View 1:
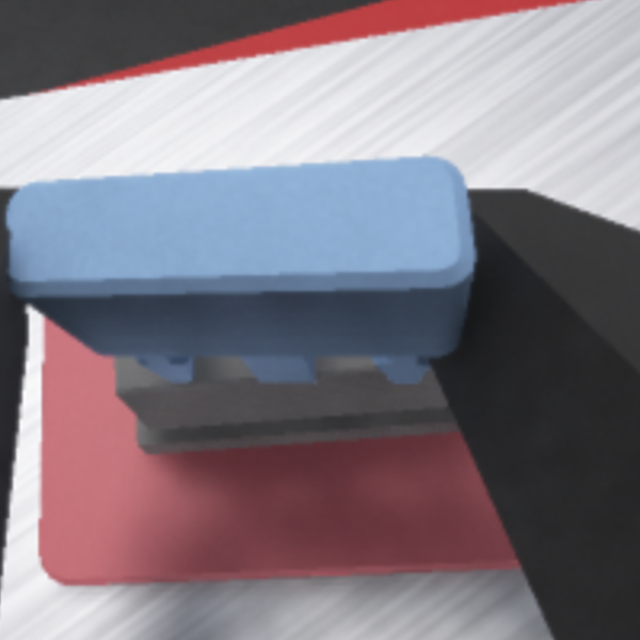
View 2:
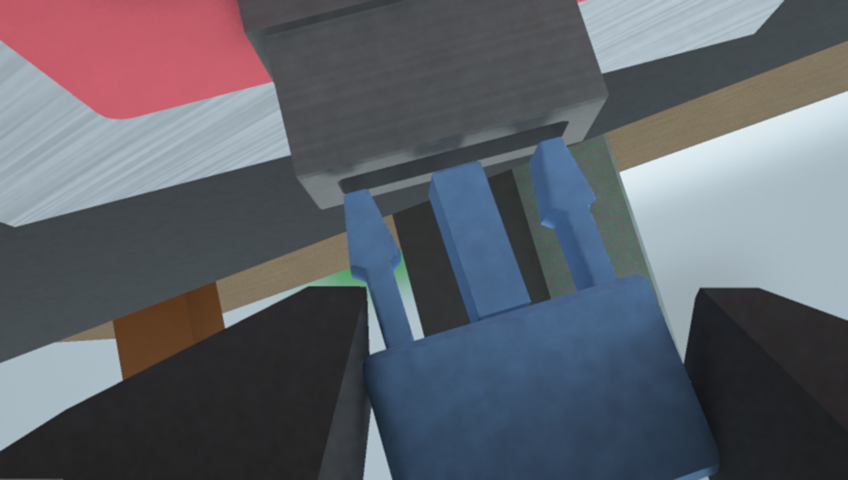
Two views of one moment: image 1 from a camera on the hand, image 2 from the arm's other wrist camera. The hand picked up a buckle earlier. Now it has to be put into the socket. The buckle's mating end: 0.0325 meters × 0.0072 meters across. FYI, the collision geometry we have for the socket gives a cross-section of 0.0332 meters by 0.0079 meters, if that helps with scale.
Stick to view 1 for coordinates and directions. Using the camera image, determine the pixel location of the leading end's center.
[287, 352]
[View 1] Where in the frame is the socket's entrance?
[272, 311]
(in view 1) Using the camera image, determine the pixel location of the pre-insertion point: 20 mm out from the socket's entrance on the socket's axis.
[253, 249]
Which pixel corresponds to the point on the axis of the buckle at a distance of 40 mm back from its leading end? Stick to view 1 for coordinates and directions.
[224, 241]
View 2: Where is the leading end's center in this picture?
[452, 175]
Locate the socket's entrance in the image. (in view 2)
[453, 158]
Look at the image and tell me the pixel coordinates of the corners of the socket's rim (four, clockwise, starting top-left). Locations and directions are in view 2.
[335, 180], [570, 118], [561, 138], [344, 195]
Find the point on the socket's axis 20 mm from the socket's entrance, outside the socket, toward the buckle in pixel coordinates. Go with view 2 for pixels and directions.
[492, 293]
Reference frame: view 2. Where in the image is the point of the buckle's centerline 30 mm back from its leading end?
[529, 399]
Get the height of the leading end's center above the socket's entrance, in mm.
4.3 mm
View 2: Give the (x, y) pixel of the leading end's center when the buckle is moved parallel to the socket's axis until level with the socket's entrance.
[443, 145]
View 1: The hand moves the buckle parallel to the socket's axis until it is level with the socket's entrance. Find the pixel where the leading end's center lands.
[290, 362]
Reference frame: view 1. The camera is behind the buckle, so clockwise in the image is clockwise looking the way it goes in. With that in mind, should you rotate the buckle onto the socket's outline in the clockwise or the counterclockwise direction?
Rotate it in the counterclockwise direction.
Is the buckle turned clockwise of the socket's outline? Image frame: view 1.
Yes.
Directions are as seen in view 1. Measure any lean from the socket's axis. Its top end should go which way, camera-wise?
Away from the camera.
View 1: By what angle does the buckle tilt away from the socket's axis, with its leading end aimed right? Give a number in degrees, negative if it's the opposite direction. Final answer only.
3.3
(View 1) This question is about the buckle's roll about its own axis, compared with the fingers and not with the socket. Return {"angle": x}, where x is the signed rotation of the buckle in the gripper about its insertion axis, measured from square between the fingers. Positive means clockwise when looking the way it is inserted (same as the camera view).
{"angle": 3.7}
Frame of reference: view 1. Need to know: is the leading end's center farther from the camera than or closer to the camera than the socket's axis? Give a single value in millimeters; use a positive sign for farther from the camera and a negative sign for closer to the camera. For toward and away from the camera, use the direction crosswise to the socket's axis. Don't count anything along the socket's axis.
-6.8
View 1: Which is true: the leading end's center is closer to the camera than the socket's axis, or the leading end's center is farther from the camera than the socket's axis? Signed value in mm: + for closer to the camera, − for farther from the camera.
6.8
